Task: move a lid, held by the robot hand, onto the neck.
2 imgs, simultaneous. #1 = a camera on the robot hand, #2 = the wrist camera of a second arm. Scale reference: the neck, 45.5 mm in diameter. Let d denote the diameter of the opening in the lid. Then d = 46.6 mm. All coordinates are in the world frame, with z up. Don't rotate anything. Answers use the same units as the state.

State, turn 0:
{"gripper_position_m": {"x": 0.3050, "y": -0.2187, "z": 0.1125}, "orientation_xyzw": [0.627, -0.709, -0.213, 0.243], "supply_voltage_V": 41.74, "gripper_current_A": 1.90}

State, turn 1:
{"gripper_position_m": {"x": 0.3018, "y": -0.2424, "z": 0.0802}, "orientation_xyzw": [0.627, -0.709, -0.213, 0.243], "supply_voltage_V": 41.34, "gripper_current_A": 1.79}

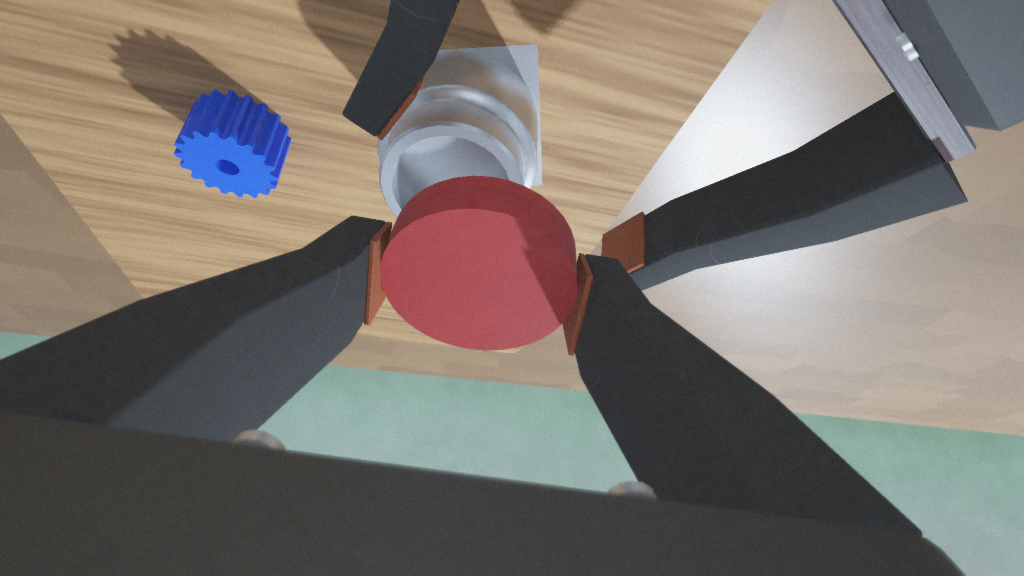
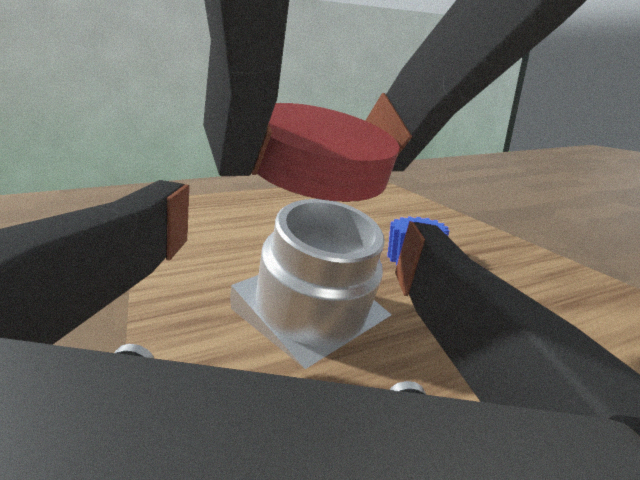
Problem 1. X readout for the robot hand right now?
0.3018
